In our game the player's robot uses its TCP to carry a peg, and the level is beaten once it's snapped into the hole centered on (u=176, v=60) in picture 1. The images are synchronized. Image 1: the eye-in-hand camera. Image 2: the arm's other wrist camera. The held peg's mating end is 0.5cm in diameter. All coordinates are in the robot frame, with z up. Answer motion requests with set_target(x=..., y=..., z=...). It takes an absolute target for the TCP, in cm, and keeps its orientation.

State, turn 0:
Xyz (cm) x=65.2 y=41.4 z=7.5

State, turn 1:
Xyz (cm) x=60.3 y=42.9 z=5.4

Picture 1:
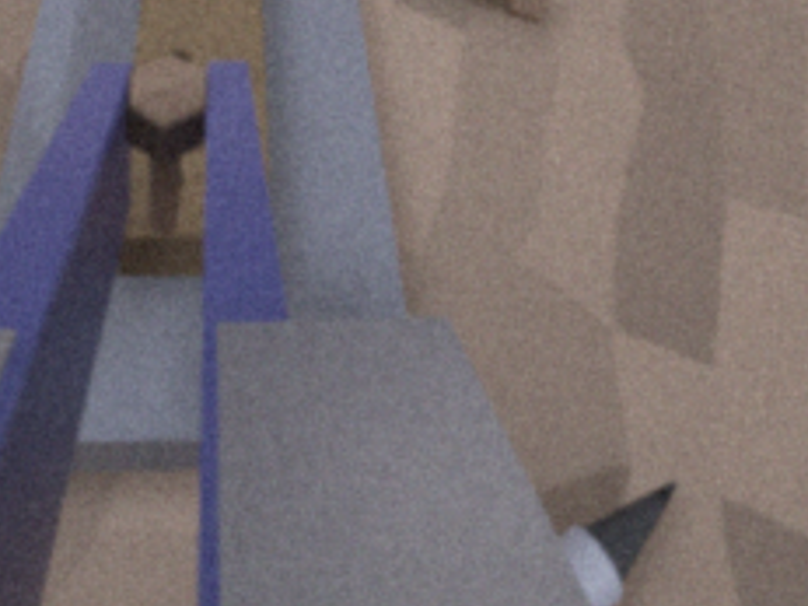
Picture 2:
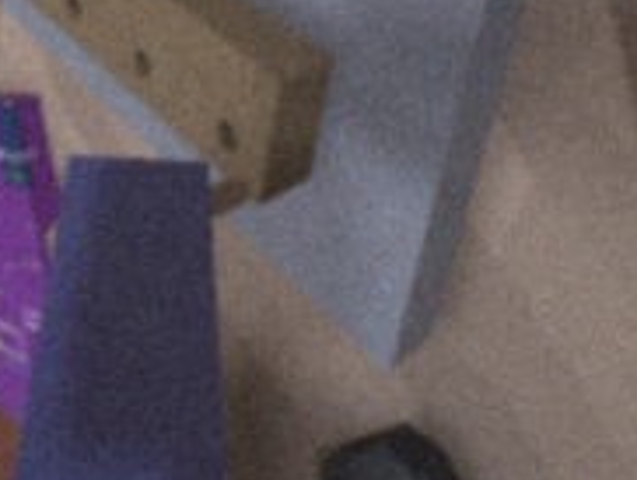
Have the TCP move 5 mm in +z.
set_target(x=60.3, y=42.9, z=5.9)
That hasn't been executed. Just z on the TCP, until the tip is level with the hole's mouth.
set_target(x=60.3, y=42.9, z=4.7)
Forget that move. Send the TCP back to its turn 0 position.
set_target(x=65.2, y=41.4, z=7.5)
